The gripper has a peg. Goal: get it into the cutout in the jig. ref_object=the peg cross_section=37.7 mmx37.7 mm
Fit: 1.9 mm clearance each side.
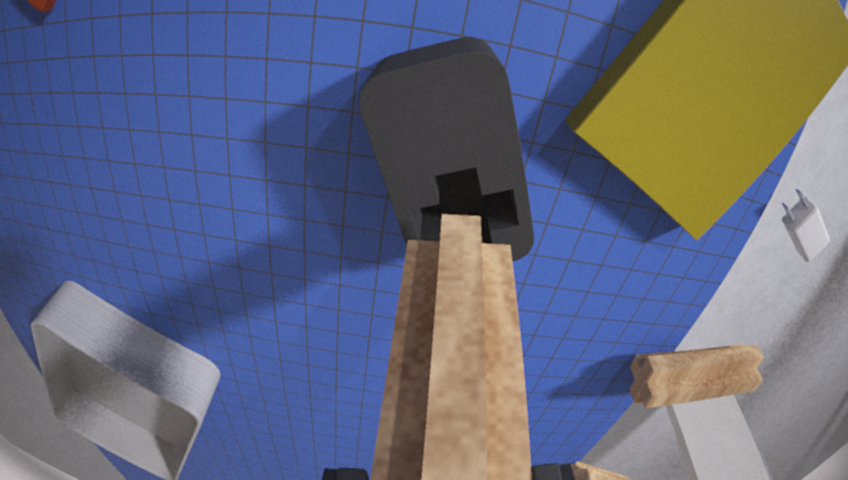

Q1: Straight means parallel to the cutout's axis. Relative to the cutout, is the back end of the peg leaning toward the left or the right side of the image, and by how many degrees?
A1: Toward the left side, 3 degrees
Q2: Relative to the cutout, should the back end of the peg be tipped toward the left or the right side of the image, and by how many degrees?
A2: Toward the right side, 3 degrees
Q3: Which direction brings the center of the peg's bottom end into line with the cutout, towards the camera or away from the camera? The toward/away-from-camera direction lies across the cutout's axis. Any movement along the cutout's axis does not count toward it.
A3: towards
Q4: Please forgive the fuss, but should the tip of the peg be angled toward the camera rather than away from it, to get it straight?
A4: No
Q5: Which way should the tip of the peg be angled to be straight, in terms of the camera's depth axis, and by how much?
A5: Away from the camera, 3°
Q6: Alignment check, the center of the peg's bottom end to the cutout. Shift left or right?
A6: right
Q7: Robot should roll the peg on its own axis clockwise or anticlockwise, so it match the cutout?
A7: anticlockwise
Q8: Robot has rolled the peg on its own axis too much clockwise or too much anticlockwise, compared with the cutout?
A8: clockwise
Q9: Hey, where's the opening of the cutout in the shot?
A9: [465, 217]
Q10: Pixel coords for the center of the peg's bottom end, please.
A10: [458, 254]
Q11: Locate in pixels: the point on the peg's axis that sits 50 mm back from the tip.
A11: [455, 363]
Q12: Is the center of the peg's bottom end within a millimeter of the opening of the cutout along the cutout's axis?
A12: no
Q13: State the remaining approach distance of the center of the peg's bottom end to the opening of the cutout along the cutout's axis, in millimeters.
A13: 13.7 mm
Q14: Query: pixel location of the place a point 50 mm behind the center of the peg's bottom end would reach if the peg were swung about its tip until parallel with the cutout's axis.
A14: [463, 357]
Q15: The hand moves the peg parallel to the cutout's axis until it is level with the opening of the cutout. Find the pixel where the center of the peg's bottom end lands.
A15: [457, 233]
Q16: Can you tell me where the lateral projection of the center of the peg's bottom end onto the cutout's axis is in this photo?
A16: [466, 237]
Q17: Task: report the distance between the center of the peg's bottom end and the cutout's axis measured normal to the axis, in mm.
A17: 8.2 mm
